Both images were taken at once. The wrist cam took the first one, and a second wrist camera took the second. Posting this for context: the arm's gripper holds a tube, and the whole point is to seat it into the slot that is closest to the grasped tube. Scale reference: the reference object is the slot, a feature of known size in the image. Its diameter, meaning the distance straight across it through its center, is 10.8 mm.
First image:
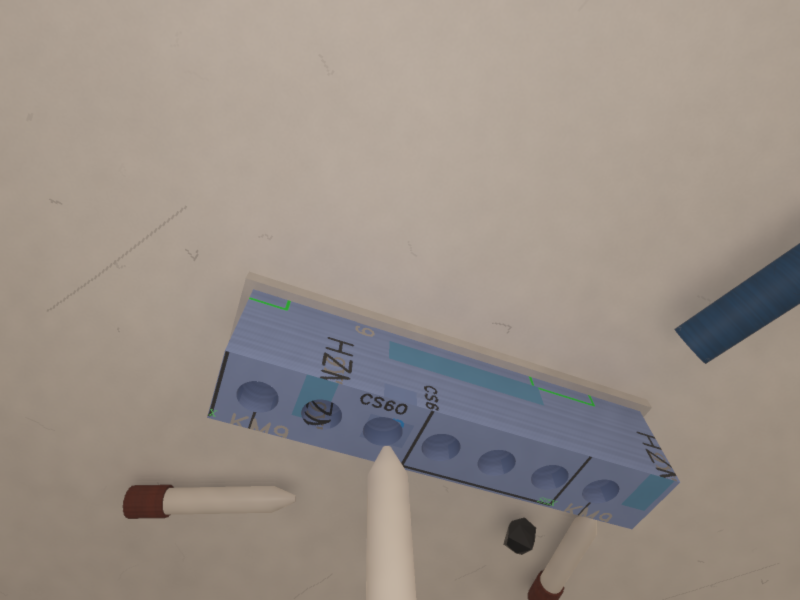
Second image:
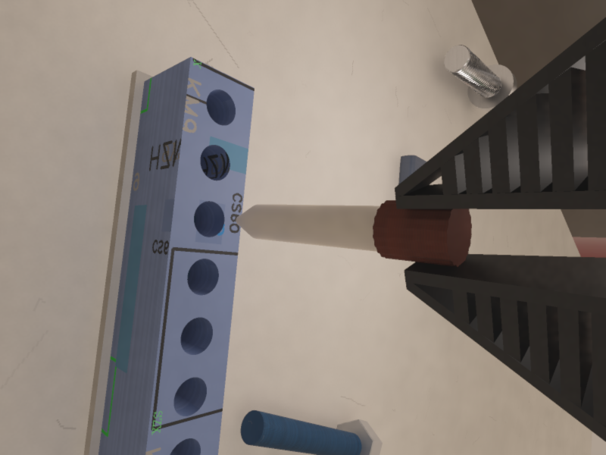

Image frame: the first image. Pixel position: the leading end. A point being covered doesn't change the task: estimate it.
[386, 449]

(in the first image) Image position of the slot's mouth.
[382, 431]

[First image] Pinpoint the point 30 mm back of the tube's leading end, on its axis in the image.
[390, 565]

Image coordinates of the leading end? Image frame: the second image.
[239, 220]

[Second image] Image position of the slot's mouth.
[209, 219]

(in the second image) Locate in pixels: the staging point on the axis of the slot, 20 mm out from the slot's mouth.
[253, 219]

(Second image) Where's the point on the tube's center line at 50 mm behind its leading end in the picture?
[395, 229]

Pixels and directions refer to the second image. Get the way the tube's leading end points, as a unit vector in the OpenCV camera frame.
[-0.73, -0.05, 0.68]

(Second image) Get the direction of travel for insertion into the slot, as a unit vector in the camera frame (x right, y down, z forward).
[-0.73, -0.01, 0.68]

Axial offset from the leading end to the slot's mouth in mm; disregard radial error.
9.2 mm

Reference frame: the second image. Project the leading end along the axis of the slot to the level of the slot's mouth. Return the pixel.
[220, 220]

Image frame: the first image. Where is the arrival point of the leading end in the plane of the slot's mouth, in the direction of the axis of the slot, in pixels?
[387, 422]

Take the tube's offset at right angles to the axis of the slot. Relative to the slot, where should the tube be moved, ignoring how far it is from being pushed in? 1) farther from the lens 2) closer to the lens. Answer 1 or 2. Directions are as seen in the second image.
2

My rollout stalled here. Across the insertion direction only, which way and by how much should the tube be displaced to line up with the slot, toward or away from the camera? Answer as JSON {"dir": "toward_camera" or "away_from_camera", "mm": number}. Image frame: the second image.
{"dir": "toward_camera", "mm": 3.8}

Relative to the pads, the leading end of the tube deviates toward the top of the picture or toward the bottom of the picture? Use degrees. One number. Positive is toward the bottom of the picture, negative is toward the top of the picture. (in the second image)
-2.1
